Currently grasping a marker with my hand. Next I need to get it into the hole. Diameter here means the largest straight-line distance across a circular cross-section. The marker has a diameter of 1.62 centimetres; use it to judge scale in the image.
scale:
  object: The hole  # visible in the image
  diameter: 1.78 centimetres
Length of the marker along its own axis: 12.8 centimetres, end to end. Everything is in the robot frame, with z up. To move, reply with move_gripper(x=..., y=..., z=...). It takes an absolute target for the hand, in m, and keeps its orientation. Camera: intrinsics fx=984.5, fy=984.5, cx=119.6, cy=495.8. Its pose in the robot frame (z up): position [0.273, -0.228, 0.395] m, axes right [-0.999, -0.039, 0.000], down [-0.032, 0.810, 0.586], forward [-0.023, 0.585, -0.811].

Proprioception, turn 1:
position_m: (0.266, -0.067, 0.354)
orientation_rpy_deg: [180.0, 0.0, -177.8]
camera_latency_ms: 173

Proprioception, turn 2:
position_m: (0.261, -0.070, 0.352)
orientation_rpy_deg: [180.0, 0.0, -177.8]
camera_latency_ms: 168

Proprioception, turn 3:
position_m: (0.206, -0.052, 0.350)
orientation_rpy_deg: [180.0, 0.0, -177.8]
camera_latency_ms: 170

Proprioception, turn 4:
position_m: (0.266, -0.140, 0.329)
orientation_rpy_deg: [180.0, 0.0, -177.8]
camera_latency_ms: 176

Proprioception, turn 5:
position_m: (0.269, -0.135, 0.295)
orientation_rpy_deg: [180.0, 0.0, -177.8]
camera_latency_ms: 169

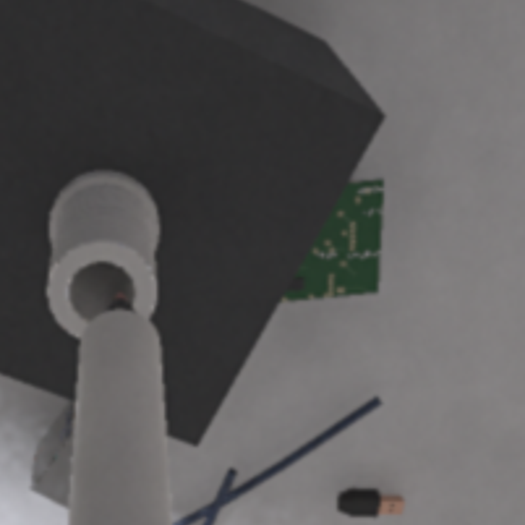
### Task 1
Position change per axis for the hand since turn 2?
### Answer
(0.008, -0.065, -0.057)
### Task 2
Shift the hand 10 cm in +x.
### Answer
move_gripper(x=0.369, y=-0.135, z=0.295)
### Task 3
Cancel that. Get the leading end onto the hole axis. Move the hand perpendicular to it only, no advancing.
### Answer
move_gripper(x=0.273, y=-0.119, z=0.295)
